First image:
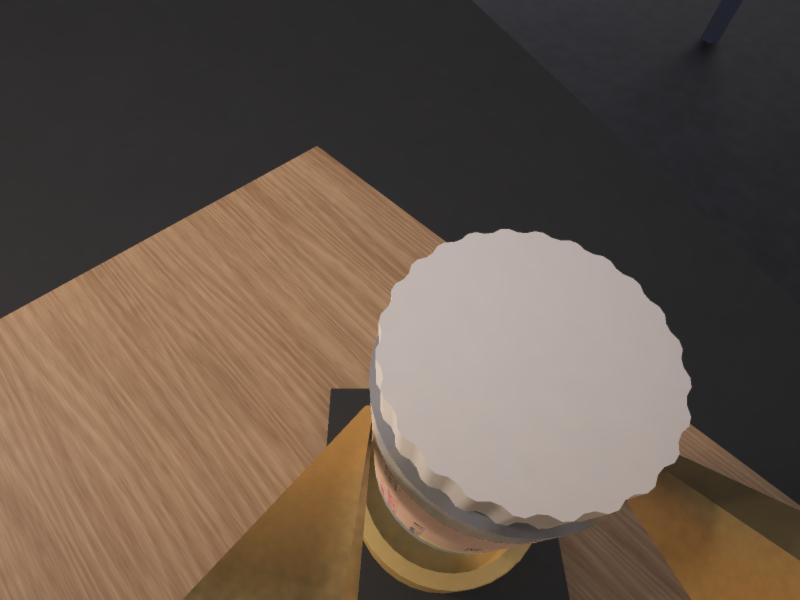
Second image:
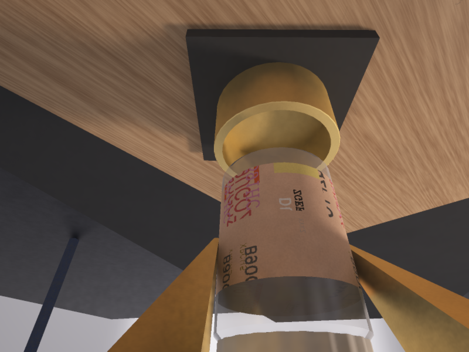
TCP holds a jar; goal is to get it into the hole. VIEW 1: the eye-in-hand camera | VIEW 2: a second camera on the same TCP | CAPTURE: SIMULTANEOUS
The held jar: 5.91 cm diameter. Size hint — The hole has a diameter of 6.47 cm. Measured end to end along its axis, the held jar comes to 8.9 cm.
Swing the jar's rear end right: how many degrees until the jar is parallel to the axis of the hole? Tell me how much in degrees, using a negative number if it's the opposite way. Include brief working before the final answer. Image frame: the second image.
Leading end at (274, 182)
50 mm back along its center line: (283, 271)
If it were straight, that would be at (282, 273)
The difference has a component of 0.9 px right
At about 2.26 px/mm, that's 0.9 / 2.26 = 0.4 mm
Its rear end leans asin(0.4 / 50) = 0° that way
=> 0
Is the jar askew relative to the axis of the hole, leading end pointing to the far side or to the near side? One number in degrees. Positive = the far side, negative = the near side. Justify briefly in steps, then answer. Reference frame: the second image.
If it were straight, the jar would be seen about 55° from end-on
It's seen about 53° from end-on
Its rear end leans 55 - 53 = 2° to the near side, so its leading end points to the far side
=> 2
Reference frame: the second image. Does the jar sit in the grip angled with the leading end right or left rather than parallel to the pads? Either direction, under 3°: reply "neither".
neither
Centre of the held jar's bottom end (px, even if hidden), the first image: (459, 458)
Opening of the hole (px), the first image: (446, 476)
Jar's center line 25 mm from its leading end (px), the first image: (471, 440)
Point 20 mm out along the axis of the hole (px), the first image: (453, 462)
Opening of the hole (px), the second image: (275, 152)
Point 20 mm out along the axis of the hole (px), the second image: (278, 178)
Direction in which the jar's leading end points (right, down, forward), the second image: [0.02, -0.77, 0.63]
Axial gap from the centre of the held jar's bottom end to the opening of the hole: 21.6 mm
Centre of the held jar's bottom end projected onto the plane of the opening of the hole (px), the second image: (272, 153)
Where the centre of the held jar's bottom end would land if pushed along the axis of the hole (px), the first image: (451, 473)
